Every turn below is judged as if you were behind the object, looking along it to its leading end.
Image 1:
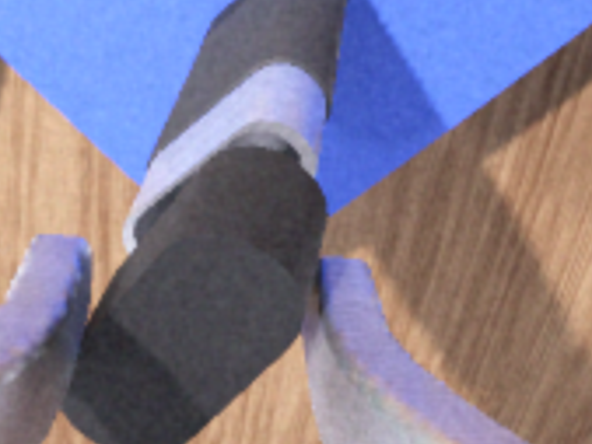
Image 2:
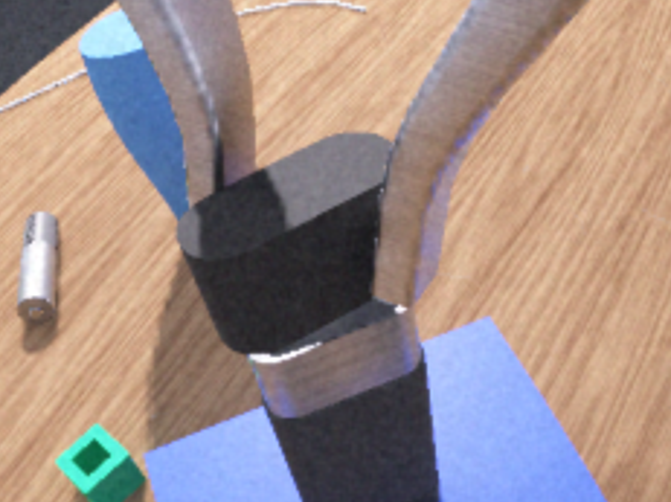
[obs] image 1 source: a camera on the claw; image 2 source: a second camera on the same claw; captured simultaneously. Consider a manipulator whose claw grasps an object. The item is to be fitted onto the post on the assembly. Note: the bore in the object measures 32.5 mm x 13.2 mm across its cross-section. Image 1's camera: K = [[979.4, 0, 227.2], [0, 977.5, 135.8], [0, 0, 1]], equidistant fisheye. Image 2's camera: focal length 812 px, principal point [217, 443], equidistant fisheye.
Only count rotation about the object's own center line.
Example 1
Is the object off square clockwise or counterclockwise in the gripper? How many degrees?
Clockwise, 30.2°
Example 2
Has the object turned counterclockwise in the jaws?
No
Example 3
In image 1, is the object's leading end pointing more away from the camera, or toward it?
Away
